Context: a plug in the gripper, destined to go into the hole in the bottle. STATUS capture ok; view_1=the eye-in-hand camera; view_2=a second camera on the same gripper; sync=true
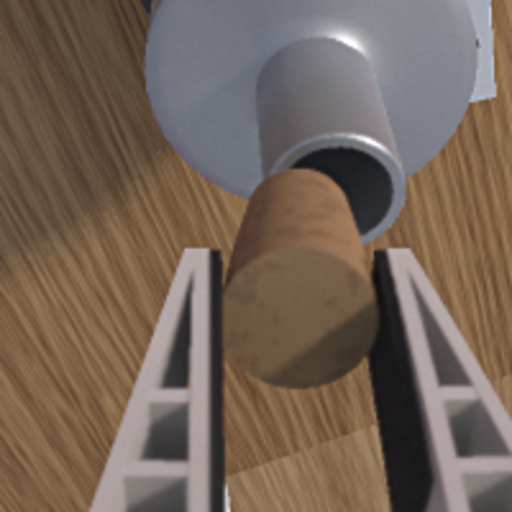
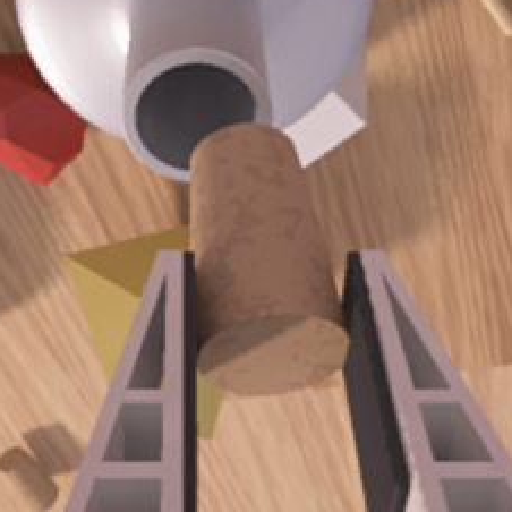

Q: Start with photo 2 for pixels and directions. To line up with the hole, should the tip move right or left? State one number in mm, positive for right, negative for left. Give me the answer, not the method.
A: -6.8

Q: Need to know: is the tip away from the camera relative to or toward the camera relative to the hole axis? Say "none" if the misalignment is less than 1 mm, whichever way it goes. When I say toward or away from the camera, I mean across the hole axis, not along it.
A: Away

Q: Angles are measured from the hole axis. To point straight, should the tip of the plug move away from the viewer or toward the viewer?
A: away

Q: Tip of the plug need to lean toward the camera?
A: No

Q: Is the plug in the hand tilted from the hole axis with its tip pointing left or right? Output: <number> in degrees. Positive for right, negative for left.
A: -4

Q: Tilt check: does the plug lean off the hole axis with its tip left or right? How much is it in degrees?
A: 4° left

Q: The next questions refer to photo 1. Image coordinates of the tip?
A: (298, 217)

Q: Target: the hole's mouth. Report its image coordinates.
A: (335, 196)

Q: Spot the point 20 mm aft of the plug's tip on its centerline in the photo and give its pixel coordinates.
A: (298, 272)

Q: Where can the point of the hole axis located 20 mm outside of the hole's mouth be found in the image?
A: (348, 273)

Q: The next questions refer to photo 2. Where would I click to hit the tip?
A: (243, 162)

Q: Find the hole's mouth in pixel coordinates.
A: (196, 119)

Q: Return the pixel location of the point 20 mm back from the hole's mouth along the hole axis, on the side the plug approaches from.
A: (198, 193)

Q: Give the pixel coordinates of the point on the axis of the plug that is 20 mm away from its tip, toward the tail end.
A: (260, 269)

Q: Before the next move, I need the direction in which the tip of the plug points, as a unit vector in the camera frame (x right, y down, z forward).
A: [-0.08, -0.81, 0.58]

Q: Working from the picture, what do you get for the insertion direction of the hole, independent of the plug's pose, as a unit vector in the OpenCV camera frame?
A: [0.00, -0.65, 0.76]

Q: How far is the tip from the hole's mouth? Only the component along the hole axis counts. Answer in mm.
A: 8.9 mm

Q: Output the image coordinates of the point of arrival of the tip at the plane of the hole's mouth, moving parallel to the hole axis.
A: (240, 131)

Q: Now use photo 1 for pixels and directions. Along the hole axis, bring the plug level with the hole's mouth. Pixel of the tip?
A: (294, 185)

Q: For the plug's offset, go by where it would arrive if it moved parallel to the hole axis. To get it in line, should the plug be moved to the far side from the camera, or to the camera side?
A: To the far side from the camera, 3.4 mm.

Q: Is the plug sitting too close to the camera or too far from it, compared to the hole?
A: Too close

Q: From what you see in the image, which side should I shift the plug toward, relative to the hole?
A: The right

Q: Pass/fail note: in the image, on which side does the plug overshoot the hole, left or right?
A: Left
